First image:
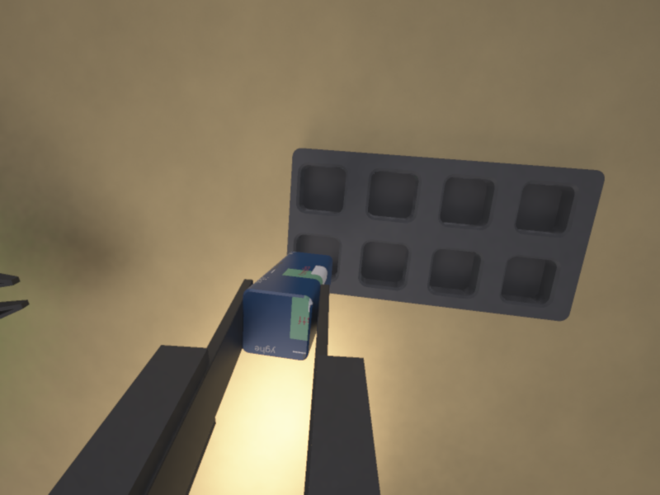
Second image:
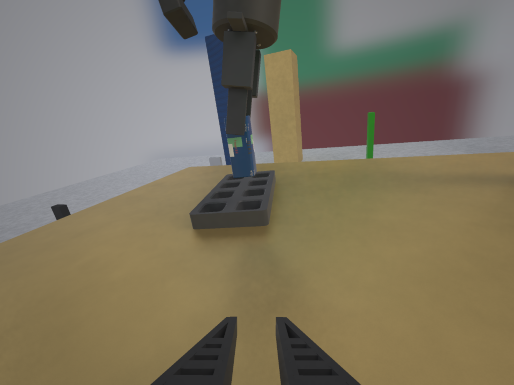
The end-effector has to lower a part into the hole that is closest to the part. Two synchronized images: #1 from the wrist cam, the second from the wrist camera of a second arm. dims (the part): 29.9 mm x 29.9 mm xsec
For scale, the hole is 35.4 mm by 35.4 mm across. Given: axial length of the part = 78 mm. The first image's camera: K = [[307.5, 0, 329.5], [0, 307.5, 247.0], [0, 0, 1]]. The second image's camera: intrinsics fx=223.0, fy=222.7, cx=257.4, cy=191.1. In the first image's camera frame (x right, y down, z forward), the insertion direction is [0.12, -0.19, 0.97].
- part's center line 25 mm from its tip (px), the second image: (242, 157)
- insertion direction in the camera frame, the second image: [0.12, 0.94, 0.32]
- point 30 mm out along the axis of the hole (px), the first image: (309, 267)
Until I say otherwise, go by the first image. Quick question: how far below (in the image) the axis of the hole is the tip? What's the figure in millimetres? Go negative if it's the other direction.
+1.1
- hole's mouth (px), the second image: (248, 204)
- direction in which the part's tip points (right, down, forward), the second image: [0.12, 0.94, 0.32]
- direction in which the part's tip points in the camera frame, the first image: [0.12, -0.19, 0.97]
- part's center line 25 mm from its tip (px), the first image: (301, 286)
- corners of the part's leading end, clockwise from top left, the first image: (290, 252), (331, 256), (328, 297), (287, 292)
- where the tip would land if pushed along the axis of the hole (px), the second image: (249, 203)
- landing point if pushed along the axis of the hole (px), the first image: (319, 259)
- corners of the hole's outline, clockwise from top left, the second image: (239, 200), (261, 199), (259, 208), (234, 210)
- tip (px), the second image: (245, 174)
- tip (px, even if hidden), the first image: (309, 274)
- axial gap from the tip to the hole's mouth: 44.7 mm
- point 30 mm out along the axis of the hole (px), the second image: (245, 184)
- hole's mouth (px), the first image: (316, 257)
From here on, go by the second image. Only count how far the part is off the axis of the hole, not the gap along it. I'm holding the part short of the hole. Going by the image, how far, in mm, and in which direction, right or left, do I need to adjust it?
1.4 mm, left
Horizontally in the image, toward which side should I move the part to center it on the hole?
The left.
